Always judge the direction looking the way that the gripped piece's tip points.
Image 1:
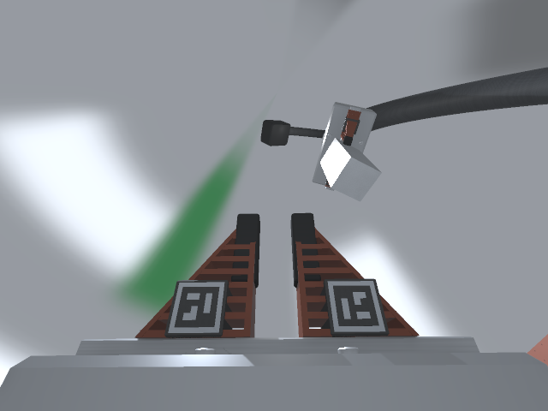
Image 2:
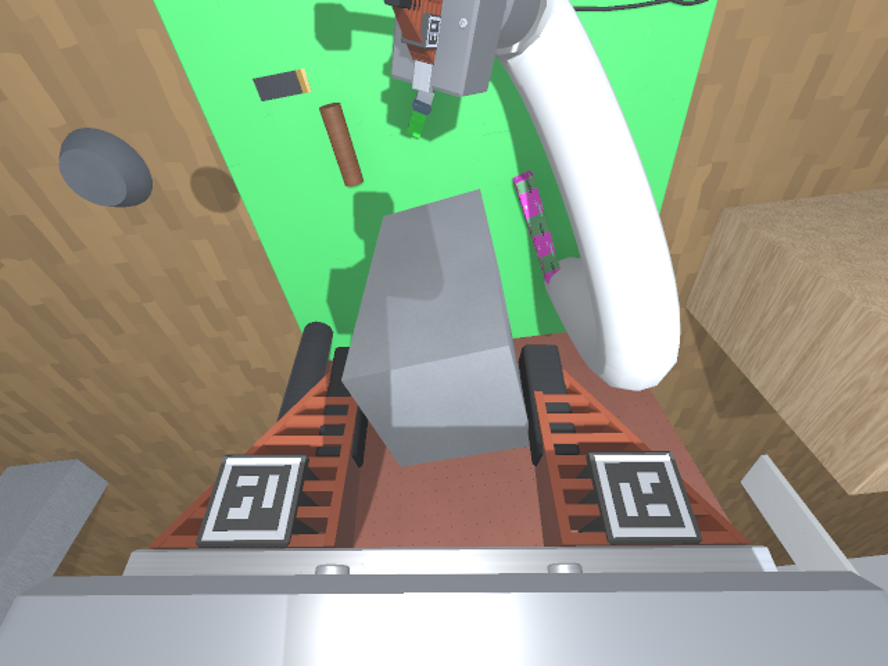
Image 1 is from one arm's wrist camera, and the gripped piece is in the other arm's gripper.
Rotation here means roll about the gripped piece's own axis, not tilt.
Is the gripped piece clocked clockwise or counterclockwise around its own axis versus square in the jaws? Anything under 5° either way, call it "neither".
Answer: counterclockwise
